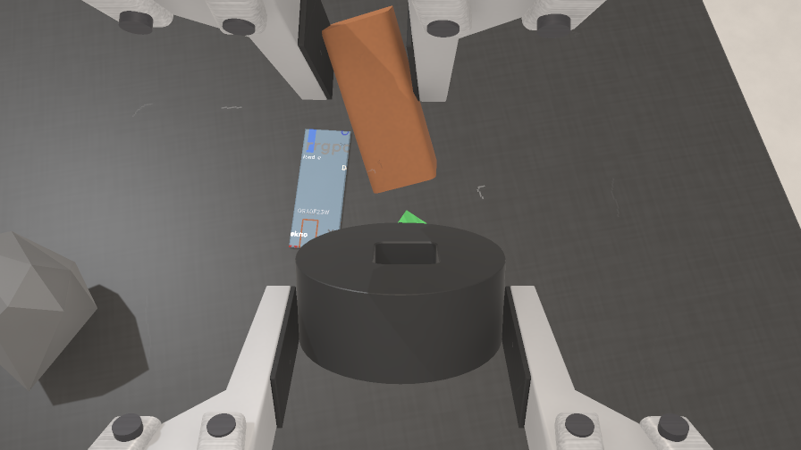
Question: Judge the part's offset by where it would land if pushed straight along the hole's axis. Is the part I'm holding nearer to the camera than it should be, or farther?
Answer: It's nearer than it should be.

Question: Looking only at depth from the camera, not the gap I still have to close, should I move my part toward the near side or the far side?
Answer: Toward the far side.

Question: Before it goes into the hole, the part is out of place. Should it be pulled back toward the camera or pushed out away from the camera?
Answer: Pushed out

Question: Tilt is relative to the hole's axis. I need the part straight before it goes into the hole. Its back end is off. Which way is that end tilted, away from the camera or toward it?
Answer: Toward the camera.

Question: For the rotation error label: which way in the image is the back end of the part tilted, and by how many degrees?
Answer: Left, 16°

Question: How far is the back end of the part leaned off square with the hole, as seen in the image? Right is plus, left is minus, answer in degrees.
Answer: -16°

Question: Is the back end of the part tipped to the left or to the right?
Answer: left
